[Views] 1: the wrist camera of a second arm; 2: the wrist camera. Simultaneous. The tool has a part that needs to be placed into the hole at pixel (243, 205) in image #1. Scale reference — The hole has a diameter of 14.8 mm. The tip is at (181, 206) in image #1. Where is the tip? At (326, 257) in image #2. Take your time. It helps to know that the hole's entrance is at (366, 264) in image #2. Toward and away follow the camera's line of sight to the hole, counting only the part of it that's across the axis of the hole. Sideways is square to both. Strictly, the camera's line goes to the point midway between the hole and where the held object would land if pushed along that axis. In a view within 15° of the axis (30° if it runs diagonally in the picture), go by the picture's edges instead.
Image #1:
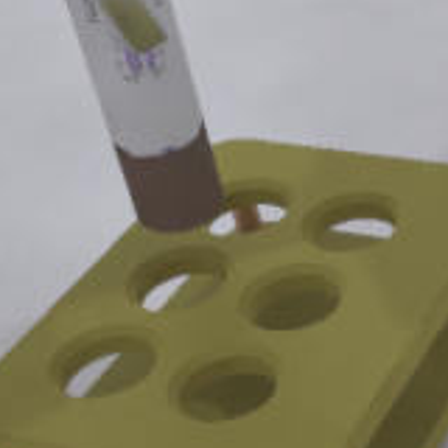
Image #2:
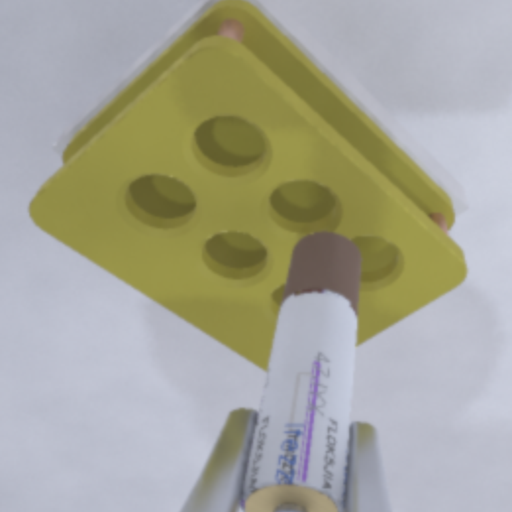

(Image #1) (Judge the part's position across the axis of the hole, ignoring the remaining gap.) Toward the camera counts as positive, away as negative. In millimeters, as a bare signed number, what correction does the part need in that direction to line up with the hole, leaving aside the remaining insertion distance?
-10.3
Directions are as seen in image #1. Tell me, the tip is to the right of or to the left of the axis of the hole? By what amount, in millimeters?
9.9 mm left
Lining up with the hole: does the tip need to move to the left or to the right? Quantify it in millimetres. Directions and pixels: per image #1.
9.9 mm right
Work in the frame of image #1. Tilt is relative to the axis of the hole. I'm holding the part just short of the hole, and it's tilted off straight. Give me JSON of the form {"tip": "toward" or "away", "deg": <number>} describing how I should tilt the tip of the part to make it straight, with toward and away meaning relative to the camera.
{"tip": "toward", "deg": 4.5}
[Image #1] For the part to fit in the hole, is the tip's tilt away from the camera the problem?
Yes
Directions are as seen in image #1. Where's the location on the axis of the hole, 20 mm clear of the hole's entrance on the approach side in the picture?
(217, 107)
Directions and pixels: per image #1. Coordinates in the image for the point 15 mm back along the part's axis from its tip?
(158, 132)
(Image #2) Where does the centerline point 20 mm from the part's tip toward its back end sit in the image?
(315, 335)
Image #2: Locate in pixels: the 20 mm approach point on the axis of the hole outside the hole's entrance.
(369, 336)
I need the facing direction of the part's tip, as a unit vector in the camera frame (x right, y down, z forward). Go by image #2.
[0.04, -0.54, 0.84]
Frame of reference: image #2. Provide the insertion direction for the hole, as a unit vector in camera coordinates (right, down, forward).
[-0.04, -0.55, 0.83]
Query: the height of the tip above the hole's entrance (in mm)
9.3
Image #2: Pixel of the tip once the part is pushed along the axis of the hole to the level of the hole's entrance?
(327, 226)
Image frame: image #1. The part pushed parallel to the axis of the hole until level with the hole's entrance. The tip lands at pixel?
(194, 252)
